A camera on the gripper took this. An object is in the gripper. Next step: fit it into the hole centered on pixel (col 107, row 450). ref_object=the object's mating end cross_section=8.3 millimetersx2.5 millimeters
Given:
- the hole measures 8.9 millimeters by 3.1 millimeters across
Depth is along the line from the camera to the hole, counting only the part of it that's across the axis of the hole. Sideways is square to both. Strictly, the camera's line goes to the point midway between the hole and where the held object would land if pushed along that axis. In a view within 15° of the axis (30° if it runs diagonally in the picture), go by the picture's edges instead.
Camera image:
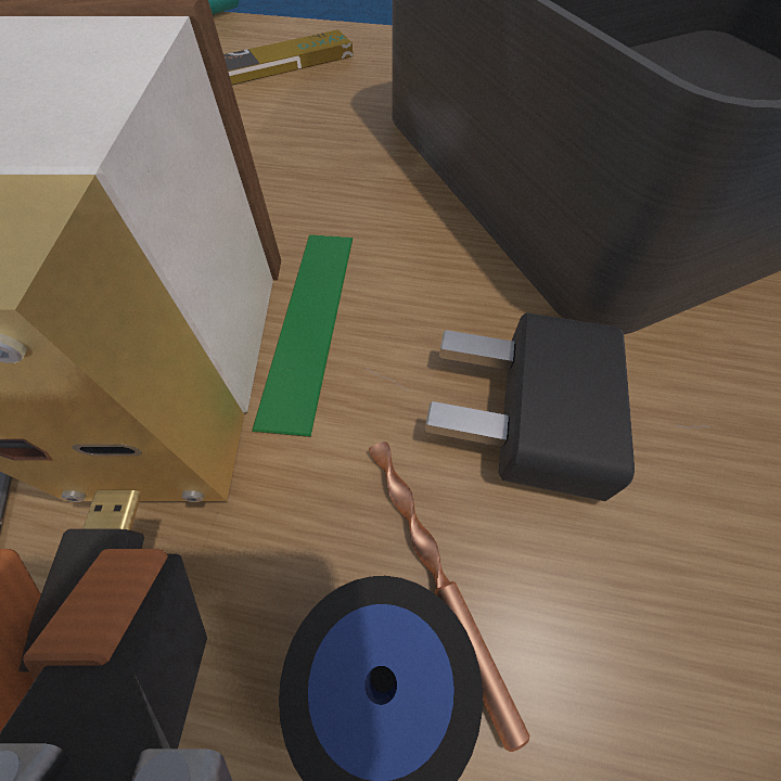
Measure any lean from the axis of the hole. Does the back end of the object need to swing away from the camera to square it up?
No

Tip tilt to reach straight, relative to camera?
3° away from the camera.

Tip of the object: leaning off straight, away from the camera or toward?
Toward

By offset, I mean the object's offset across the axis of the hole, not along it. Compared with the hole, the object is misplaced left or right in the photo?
Right

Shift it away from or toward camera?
Toward

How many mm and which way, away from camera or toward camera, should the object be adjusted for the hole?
5.6 mm toward the camera.
